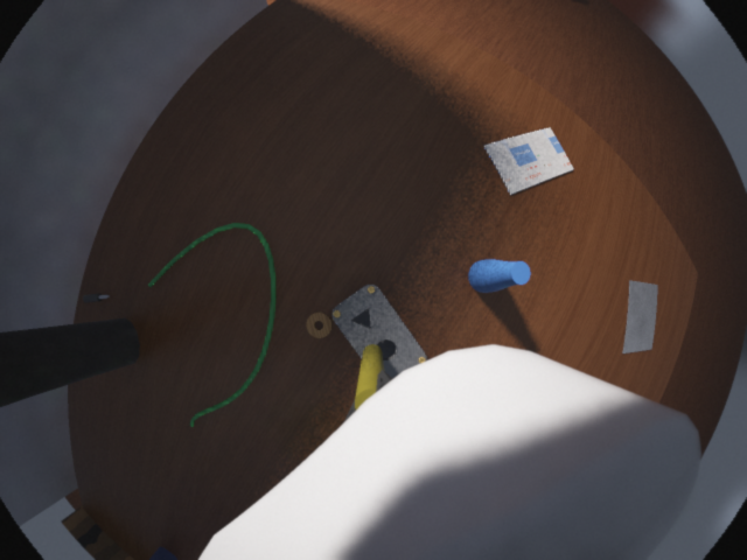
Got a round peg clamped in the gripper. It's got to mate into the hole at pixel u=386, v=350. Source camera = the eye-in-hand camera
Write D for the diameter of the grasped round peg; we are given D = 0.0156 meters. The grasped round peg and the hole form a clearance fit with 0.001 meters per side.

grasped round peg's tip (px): (372, 353)
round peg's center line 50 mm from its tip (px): (372, 373)
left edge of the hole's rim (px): (375, 350)
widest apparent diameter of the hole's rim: 22 px
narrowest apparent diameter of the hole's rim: 21 px
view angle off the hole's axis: 14 degrees
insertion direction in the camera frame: [0.00, 0.02, 1.00]
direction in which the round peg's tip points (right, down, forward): [0.00, 0.02, 1.00]
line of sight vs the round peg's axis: 14 degrees
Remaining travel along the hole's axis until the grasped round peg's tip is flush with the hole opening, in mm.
Can't tell exactly when looking along the axis: probably 0 to 5 mm. A look from the side would settle it.
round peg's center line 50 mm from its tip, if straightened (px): (372, 373)
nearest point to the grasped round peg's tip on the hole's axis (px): (386, 350)
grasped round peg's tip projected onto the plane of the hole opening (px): (372, 353)
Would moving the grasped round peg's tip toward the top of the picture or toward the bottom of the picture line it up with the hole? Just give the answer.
up
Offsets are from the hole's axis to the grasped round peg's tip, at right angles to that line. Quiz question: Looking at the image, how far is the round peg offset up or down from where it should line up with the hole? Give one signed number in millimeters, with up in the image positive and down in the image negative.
-2.5 mm
